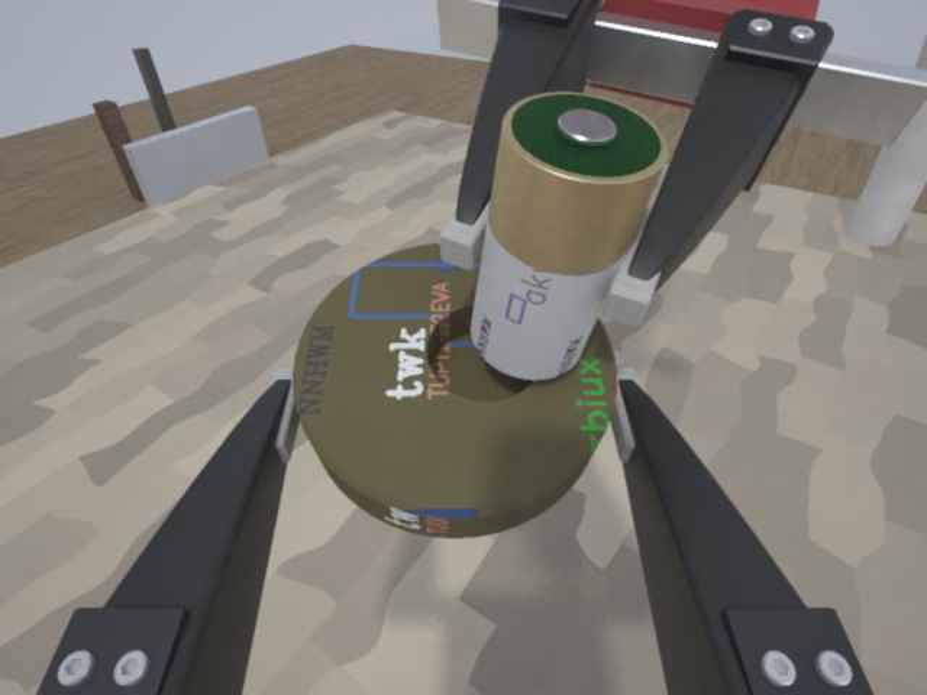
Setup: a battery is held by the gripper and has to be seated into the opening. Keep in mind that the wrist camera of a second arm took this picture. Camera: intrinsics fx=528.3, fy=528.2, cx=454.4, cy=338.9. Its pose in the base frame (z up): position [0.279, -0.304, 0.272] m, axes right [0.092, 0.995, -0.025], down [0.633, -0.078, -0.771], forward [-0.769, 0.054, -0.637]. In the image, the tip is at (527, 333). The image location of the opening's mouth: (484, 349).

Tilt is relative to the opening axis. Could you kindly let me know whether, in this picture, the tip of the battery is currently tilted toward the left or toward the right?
The tip is tilted toward the left.
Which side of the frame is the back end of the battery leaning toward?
Right
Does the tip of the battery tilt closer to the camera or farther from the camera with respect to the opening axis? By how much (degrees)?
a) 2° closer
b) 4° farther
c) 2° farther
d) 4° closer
d
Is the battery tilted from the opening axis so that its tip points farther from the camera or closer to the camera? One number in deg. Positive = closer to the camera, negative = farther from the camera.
4
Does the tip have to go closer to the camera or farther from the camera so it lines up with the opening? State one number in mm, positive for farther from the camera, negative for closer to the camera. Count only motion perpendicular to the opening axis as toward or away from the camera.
-2.4
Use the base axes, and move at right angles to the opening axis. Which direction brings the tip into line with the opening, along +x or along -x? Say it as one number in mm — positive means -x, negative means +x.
0.1
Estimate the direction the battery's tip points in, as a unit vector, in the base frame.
[-0.21, -0.08, -0.97]
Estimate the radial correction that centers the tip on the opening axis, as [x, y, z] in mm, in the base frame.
[-0.1, -9.5, 0.0]
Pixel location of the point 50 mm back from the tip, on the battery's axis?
(585, 131)
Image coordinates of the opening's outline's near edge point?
(476, 400)
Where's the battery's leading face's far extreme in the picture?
(531, 293)
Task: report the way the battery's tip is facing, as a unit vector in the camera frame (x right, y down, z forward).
[-0.08, 0.62, 0.78]
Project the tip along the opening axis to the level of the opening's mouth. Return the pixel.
(524, 347)
